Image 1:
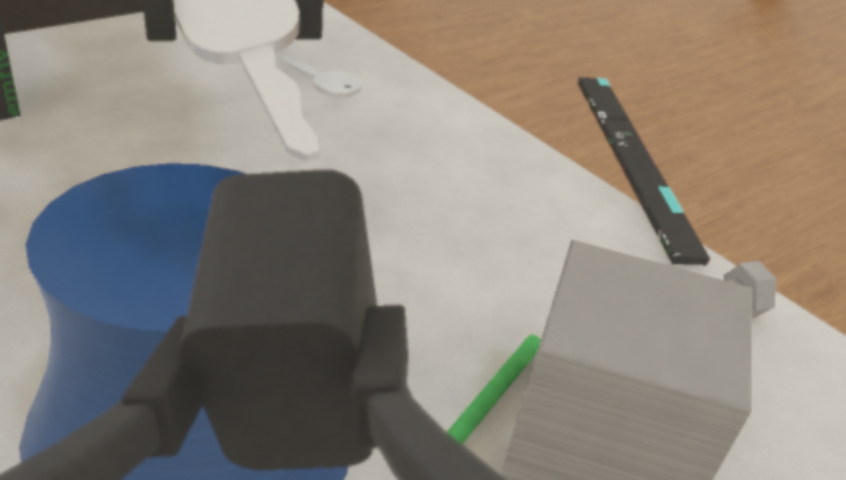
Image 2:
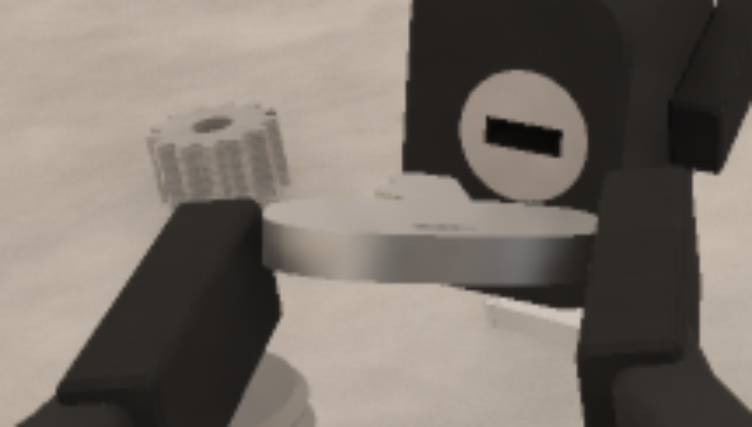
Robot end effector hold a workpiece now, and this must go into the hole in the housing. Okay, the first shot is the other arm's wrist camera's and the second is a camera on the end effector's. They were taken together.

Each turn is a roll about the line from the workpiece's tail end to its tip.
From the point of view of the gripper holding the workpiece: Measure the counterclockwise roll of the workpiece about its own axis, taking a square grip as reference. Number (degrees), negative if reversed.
-7
